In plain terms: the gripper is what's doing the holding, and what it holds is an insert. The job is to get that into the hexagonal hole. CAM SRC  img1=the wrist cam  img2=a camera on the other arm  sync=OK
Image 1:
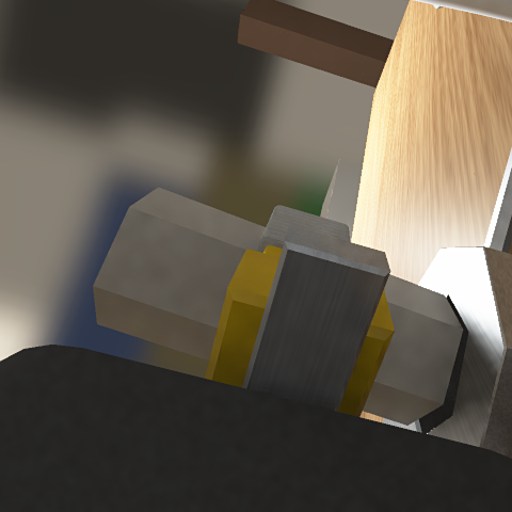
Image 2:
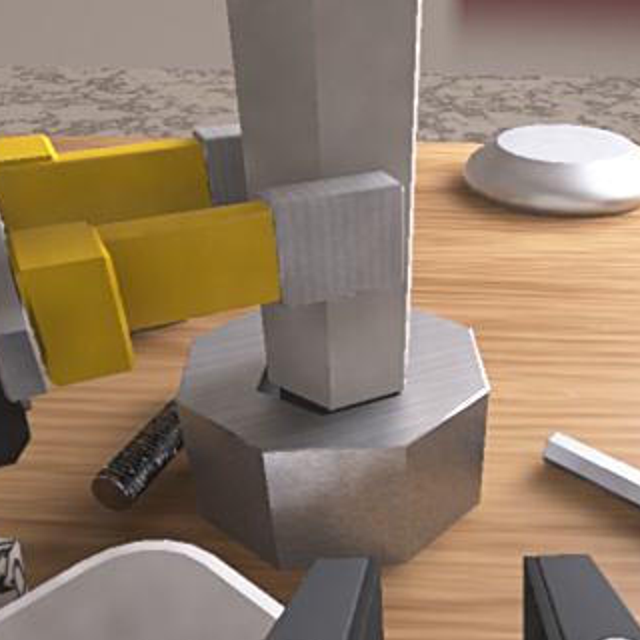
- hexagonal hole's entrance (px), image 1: (434, 364)
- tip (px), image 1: (426, 358)
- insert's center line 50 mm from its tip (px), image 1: (264, 301)
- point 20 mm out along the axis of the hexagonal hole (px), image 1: (368, 346)
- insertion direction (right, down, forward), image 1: [0.96, 0.28, 0.10]
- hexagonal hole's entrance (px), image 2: (333, 371)
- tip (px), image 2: (340, 362)
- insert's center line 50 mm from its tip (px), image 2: (334, 169)
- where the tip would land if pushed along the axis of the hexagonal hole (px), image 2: (341, 369)
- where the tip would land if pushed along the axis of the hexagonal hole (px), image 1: (432, 359)
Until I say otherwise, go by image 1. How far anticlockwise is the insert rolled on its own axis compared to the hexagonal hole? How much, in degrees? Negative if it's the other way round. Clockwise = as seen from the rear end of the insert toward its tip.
0.0
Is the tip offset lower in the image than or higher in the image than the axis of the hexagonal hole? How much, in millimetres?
higher, 1 mm
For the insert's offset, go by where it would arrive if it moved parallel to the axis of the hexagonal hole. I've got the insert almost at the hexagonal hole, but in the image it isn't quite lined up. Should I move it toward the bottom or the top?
bottom
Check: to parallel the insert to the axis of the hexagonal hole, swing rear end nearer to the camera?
no
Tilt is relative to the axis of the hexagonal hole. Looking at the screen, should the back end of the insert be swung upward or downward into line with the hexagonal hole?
downward
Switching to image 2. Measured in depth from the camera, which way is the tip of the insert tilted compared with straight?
Away from the camera
